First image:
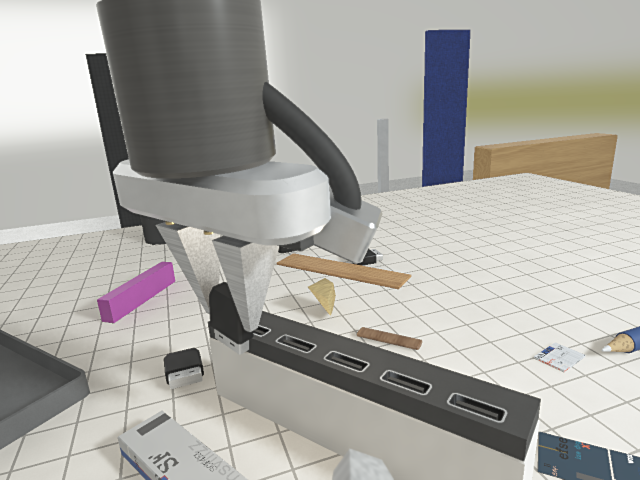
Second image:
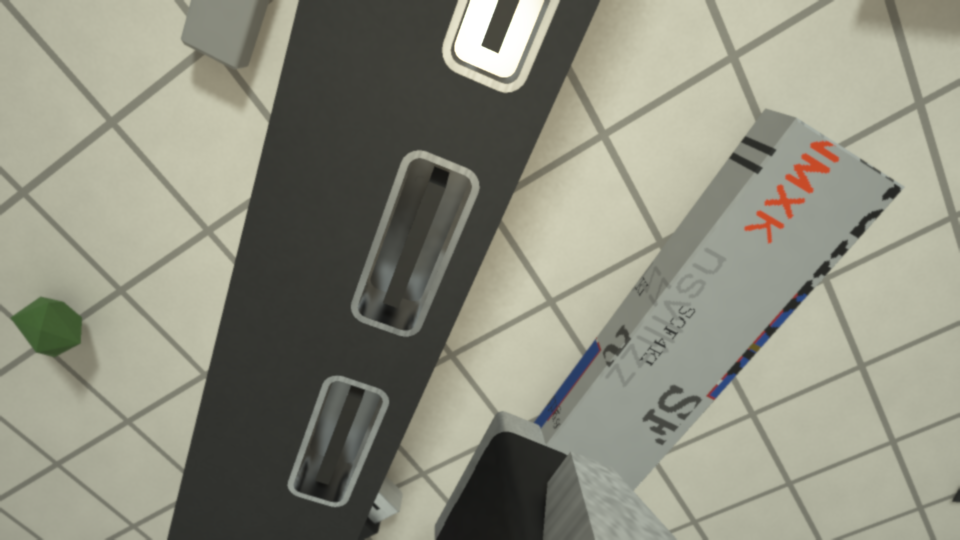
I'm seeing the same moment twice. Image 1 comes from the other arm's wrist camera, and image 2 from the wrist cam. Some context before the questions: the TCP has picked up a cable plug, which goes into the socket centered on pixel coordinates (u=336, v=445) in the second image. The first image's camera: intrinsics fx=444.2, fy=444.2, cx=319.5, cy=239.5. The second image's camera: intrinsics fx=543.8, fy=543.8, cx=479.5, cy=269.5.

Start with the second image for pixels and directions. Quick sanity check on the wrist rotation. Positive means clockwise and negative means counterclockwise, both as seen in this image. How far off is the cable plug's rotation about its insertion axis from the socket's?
4°
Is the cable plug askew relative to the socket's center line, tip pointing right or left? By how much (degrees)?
3° left
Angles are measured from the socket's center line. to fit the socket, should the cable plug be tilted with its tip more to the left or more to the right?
right
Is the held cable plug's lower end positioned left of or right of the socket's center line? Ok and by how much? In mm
24.8 mm right
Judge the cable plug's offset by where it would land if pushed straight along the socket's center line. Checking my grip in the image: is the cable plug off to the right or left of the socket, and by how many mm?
Right, 24.8 mm
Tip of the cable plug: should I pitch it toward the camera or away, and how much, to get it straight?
Toward, 9°
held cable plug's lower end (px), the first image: (231, 343)
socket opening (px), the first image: (252, 328)
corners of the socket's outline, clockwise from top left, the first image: (234, 326), (243, 320), (270, 330), (261, 336)
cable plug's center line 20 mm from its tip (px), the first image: (231, 316)
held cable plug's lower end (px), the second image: (486, 478)
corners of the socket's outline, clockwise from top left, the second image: (331, 378), (385, 396), (340, 504), (291, 490)
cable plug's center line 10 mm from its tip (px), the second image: (492, 523)
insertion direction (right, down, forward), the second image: [0.01, -0.41, 0.91]
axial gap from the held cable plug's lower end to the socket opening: 3.1 mm
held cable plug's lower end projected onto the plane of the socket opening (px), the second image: (486, 464)
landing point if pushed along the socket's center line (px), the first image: (232, 347)
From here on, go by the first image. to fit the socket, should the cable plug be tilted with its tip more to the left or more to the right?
right
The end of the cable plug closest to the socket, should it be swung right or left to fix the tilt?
It should be swung right.
